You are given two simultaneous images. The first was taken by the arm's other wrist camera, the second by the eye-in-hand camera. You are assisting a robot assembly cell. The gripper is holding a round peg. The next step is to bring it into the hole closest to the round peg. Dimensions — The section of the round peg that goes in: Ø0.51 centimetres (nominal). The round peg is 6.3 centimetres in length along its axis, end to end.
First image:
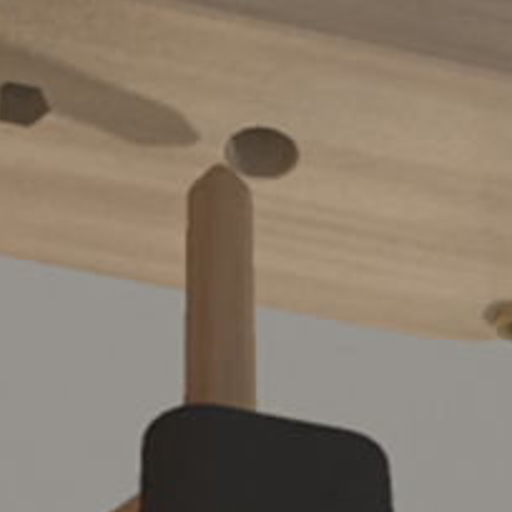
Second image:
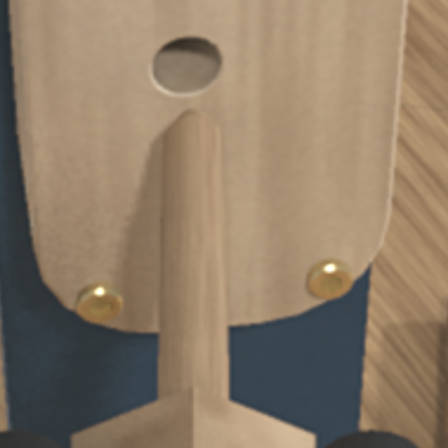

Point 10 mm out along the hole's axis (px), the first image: (256, 248)

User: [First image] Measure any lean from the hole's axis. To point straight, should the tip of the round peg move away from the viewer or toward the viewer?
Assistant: toward

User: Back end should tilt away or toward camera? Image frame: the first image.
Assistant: away
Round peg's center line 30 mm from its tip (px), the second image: (193, 375)

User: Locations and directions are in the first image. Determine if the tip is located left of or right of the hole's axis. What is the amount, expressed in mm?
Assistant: Left, 3.1 mm

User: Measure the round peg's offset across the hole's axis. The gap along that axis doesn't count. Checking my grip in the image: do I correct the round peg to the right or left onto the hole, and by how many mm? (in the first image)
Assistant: Right, 3.1 mm
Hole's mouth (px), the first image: (259, 154)

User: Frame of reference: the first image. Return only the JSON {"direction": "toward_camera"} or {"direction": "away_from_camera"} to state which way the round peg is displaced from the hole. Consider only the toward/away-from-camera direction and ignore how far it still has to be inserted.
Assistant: {"direction": "toward_camera"}

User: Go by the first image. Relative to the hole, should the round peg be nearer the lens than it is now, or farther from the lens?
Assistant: Farther
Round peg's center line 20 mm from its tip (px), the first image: (220, 347)
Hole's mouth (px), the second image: (187, 66)

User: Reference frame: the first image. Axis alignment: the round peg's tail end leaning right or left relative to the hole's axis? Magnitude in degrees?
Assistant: Right, 2 deg
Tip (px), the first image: (219, 174)
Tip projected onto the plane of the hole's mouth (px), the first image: (220, 147)
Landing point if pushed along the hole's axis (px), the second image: (188, 96)
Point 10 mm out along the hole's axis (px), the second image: (205, 141)
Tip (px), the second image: (193, 118)
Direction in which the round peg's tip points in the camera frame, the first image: [0.00, -0.66, 0.75]
